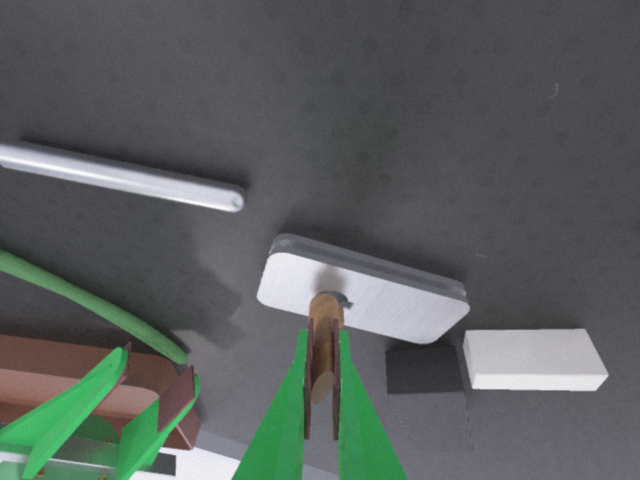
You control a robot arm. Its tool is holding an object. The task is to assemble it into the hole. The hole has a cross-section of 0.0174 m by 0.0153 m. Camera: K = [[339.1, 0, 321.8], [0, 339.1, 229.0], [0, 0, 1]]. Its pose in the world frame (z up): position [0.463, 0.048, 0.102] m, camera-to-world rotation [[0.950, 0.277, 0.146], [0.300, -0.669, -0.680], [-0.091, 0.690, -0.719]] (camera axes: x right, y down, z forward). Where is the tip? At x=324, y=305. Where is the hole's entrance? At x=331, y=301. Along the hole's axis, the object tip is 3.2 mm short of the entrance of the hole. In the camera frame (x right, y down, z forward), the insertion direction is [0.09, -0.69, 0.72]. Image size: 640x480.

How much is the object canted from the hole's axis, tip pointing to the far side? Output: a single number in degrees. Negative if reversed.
21
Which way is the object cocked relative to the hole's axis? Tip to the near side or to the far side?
Far side
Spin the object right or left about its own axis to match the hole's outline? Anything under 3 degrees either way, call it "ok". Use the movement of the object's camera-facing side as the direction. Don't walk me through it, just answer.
ok
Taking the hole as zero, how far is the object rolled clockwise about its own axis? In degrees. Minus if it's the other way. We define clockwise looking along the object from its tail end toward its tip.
0
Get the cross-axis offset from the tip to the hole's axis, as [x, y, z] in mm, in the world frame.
[3.3, -0.1, 0.0]
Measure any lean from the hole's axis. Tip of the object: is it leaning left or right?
Left.
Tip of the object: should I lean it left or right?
Right.
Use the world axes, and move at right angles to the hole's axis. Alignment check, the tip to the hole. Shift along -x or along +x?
+x
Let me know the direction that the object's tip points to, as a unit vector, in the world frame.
[0.04, -0.35, -0.93]
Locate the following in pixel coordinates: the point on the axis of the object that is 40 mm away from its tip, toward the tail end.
x=322, y=374
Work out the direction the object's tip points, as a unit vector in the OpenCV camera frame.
[0.02, -0.40, 0.92]
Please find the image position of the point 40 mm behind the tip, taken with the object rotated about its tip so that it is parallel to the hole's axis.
x=314, y=397
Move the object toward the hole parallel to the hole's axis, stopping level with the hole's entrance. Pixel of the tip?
x=324, y=299
